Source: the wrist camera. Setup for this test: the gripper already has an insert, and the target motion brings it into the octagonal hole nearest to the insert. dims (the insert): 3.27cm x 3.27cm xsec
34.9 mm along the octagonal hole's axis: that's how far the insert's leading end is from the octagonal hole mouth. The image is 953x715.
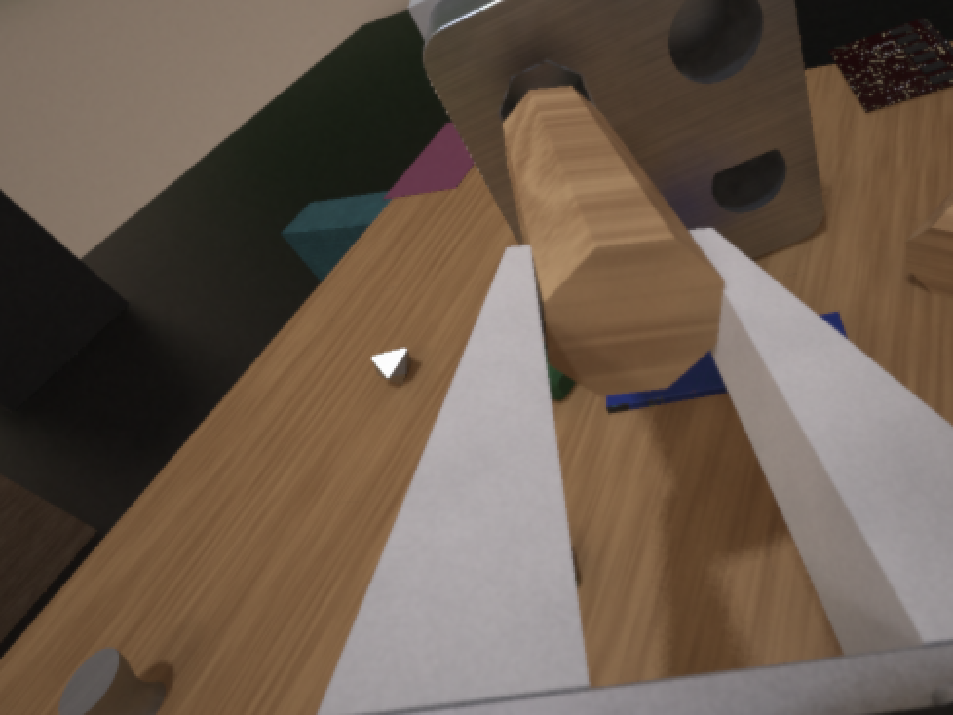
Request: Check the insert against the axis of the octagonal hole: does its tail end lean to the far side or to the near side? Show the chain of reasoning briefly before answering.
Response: Tip at (553, 139)
50 mm back along its center line: (578, 194)
If it were straight, that would be at (574, 213)
The difference has a component of 16.4 px to the near side
At about 3.27 px/mm, that's 16.4 / 3.27 = 5.0 mm
Its tail end leans asin(5.0 / 50) = 6° that way, so its tip points to the far side
Final answer: near side
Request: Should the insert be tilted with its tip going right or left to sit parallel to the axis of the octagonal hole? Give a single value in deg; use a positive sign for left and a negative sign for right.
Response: -3
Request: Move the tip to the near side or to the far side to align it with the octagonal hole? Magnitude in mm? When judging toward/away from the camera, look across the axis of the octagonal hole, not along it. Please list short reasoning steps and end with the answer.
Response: Tip at (553, 139), octagonal hole at (547, 111)
Gap along the axis ≈ 34.9 mm
Pushed straight in, it lands at (543, 101)
Its miss has a component of 11.0 px to the near side
Scale that way ≈ 2.61 px/mm
Offset = 11.0 / 2.61 = 4.2 mm
Final answer: 4.2 mm to the far side
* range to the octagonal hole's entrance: 25.2 cm
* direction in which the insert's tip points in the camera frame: [-0.13, -0.54, 0.83]
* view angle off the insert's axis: 18 deg
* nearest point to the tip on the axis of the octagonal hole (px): (558, 150)
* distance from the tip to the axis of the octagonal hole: 4.2 mm
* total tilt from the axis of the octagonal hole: 6 deg
